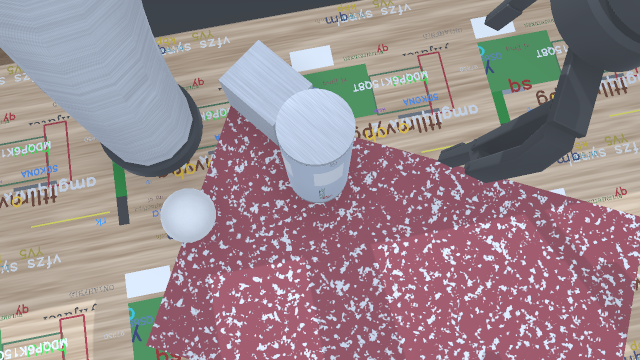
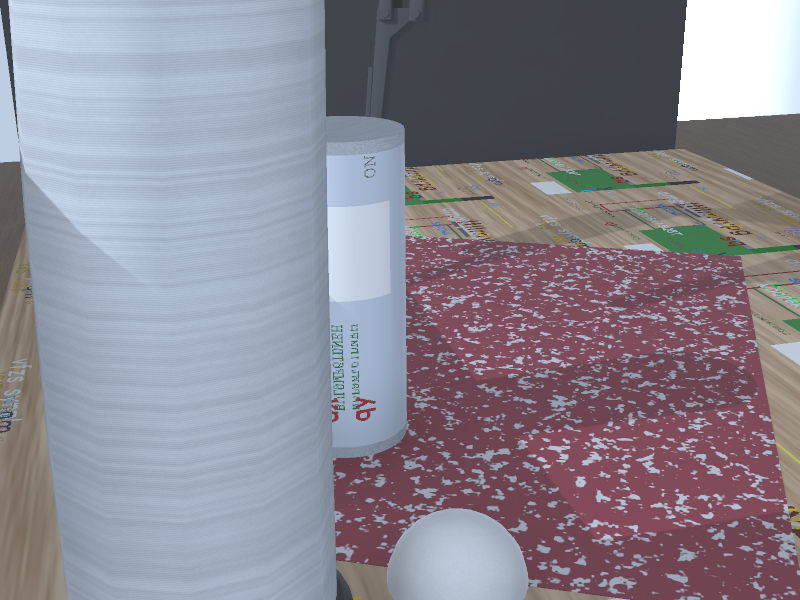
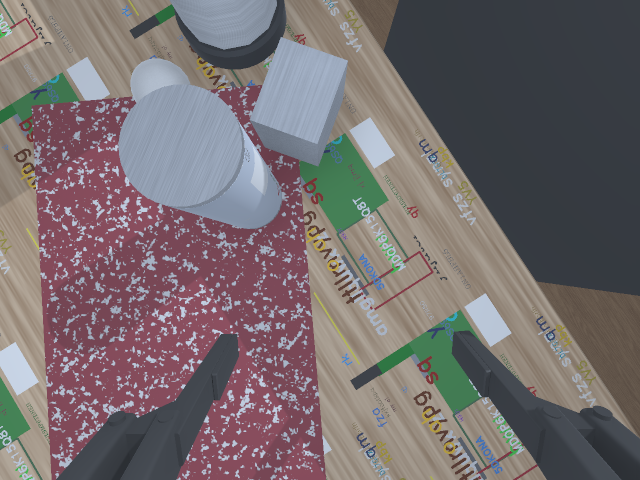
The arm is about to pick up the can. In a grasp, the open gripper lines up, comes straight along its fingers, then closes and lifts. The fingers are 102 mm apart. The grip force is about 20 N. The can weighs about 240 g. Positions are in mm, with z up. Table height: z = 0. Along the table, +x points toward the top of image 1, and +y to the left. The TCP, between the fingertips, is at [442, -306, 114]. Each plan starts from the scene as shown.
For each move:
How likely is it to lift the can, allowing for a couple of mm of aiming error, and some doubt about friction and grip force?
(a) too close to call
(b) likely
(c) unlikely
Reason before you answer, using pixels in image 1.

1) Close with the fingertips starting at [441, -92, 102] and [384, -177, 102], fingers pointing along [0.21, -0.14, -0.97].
Open fingertips: [174, 98] and [288, 173]
Their height above the table: 102 mm
Way in: a finger hits the can at [295, 168].
Answer: c

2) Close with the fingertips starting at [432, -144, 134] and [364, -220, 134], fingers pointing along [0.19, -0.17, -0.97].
Open fingertips: [237, 93] and [351, 192]
Their height above the table: 134 mm
Way in: clear.
The fingers overlap it by 2 mm from their tips.
They meet a corner or a slope.
That's too steep for friction to hold.
Answer: c
